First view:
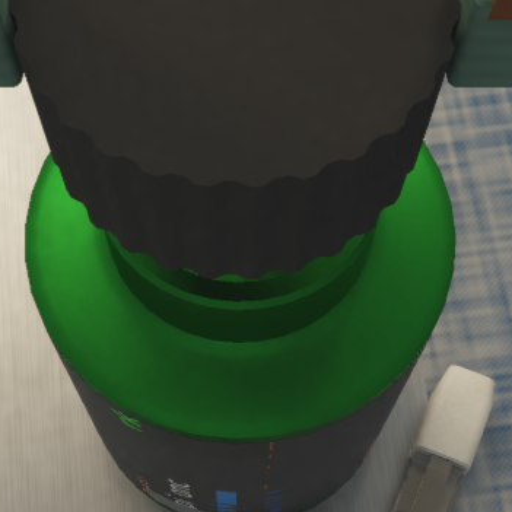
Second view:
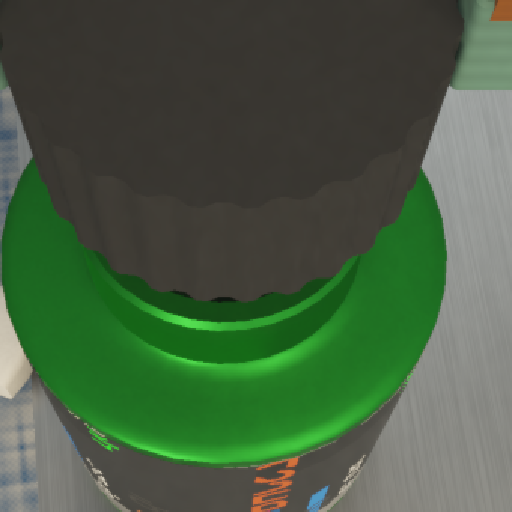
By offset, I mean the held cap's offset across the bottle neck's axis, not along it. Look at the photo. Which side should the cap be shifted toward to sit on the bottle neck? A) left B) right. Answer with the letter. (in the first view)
B
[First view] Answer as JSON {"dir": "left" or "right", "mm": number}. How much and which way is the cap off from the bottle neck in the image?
{"dir": "left", "mm": 1}
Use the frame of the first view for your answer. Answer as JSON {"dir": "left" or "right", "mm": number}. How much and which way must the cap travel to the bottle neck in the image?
{"dir": "right", "mm": 1}
